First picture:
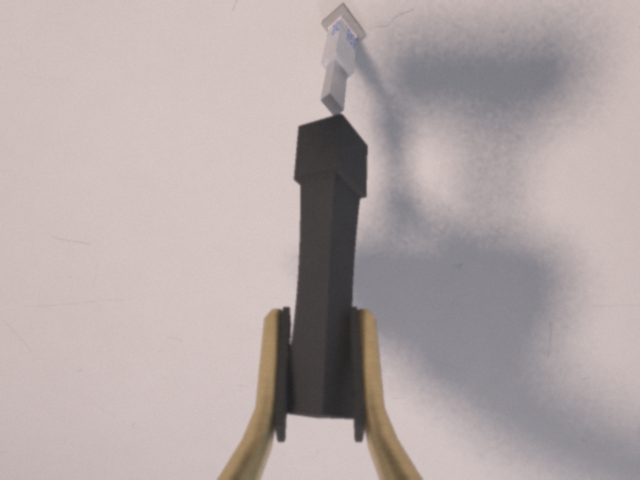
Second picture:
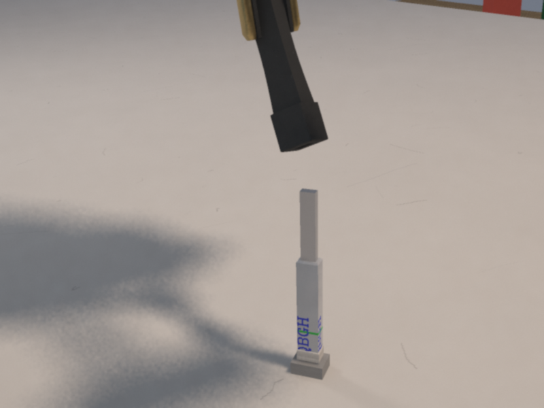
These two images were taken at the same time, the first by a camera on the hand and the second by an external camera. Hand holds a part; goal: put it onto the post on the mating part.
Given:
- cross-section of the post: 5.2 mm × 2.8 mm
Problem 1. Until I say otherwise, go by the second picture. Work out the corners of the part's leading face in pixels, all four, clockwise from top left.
[279, 152], [311, 140], [329, 138], [297, 150]
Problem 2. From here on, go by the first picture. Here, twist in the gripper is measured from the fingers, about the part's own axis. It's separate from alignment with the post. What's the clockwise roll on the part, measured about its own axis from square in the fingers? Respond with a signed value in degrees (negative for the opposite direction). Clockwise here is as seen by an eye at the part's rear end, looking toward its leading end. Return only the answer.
-29
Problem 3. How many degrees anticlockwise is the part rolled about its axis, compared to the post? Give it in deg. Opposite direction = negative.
-13
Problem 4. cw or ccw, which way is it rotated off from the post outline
cw
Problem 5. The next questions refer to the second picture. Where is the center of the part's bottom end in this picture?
[304, 145]
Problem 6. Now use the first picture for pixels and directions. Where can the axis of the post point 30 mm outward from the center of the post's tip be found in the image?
[322, 171]
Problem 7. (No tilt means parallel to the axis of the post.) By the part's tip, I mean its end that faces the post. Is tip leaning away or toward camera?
toward
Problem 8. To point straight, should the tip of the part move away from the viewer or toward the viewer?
away
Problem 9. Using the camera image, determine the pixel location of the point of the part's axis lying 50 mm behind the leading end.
[320, 391]
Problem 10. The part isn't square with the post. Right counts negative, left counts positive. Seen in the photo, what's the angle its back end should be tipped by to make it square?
4°
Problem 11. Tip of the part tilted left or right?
Left
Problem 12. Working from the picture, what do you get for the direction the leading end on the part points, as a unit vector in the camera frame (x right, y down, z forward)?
[0.06, -0.92, 0.38]
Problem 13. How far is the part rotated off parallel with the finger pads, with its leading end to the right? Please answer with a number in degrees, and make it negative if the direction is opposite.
+3
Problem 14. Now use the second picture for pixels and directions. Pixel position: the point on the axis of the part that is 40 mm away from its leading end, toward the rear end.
[269, 24]
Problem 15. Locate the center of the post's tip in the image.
[308, 190]
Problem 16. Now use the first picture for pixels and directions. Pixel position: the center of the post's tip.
[332, 105]
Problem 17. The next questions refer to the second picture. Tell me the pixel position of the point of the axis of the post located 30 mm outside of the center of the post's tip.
[307, 99]
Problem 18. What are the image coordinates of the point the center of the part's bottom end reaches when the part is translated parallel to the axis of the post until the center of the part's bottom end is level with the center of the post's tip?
[305, 191]
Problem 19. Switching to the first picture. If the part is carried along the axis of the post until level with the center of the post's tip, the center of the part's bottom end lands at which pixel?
[337, 106]
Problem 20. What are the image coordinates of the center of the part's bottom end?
[333, 135]
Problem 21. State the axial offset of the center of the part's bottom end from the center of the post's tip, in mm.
15.2 mm
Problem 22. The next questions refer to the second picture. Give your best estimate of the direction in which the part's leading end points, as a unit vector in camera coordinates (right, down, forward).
[0.27, 0.96, -0.06]
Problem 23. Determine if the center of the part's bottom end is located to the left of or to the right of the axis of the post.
left
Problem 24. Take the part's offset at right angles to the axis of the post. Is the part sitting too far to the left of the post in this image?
Yes
